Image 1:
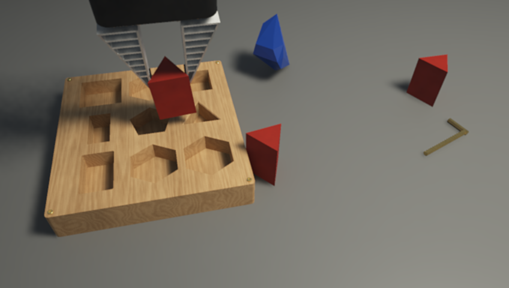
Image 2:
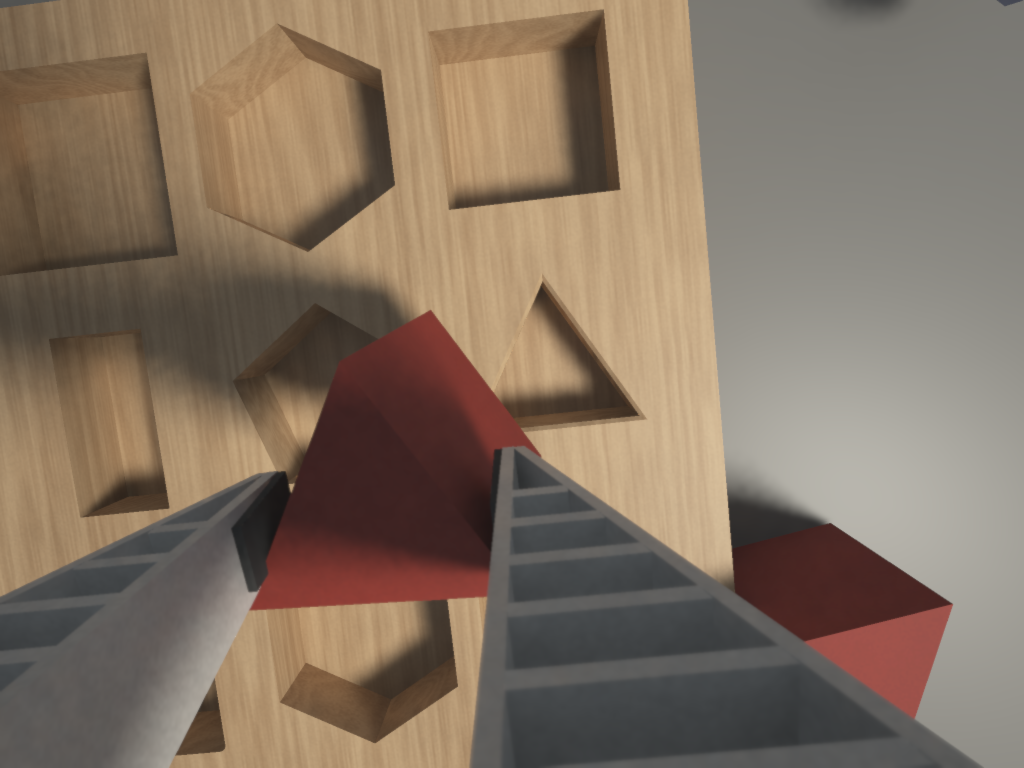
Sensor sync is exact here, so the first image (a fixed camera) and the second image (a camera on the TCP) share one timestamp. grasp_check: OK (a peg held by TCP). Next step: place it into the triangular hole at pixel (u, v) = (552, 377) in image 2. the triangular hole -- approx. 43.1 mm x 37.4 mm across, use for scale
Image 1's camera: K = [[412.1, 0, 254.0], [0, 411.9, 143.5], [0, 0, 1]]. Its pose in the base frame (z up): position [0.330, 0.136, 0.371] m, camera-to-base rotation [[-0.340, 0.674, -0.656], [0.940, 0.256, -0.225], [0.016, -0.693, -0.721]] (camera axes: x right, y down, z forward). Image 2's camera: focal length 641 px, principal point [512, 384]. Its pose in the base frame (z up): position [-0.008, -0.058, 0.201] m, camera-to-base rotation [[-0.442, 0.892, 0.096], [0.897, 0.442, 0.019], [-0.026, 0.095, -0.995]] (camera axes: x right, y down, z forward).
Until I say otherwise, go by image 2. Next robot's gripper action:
Tilt the peg's back end 3° right and 8° up in the image, pivoting on its leading end. Shift the peg 25.4 mm right and 6.9 mm up in the image. Then slide it straight in.
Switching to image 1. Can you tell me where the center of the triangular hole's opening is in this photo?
[200, 114]
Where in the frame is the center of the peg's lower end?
[177, 108]
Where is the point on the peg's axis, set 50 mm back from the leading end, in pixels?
[168, 77]
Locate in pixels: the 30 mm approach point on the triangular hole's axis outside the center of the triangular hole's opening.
[198, 95]
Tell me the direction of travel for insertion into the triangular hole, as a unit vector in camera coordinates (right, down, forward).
[-0.02, 0.69, 0.72]
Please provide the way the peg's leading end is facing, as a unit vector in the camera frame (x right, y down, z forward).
[0.03, 0.58, 0.81]
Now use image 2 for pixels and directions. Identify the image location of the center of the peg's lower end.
[445, 413]
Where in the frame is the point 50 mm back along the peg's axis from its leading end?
[386, 501]
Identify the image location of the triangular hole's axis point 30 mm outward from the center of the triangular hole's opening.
[557, 389]
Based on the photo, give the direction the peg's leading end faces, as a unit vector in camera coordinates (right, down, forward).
[0.09, -0.23, 0.97]
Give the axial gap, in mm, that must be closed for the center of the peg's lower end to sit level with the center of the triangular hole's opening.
18.2 mm
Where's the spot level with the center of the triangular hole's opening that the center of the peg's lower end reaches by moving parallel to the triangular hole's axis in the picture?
[454, 403]
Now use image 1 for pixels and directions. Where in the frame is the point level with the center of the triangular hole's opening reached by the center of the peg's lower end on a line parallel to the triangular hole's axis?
[179, 119]
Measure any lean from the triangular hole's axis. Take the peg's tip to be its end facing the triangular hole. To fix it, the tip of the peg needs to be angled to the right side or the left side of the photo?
It needs to be angled to the left side.
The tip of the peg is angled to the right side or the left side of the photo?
It is angled to the right side.
